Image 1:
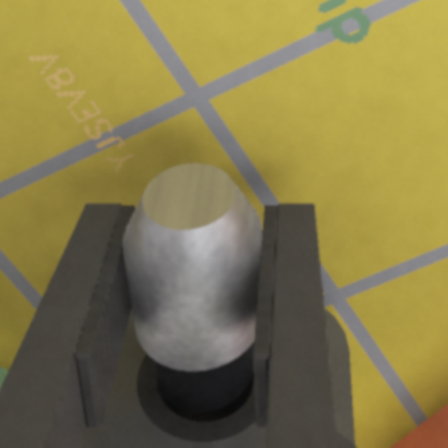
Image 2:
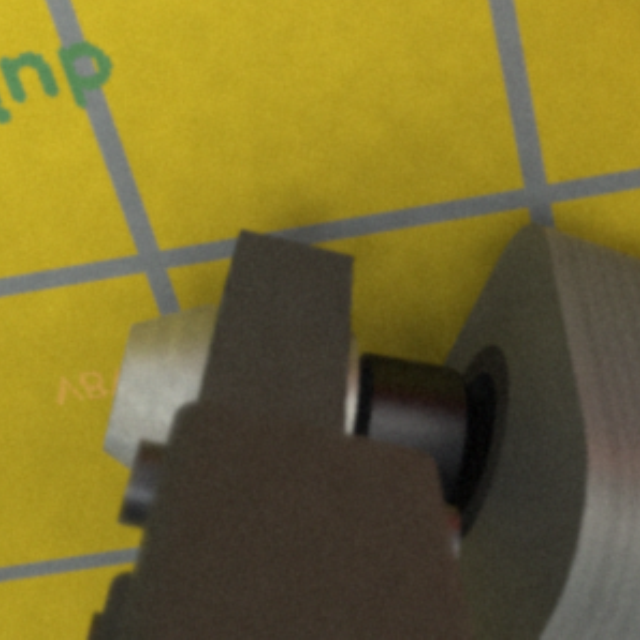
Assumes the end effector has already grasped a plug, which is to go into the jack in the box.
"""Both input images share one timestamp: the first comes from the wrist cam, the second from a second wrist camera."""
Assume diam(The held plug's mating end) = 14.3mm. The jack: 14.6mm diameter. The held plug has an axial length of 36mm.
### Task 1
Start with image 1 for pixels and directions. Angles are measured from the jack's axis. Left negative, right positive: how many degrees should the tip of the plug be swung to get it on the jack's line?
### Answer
-5°
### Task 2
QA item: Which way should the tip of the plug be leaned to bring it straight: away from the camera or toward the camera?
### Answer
The tip should be leaned 5° toward the camera.
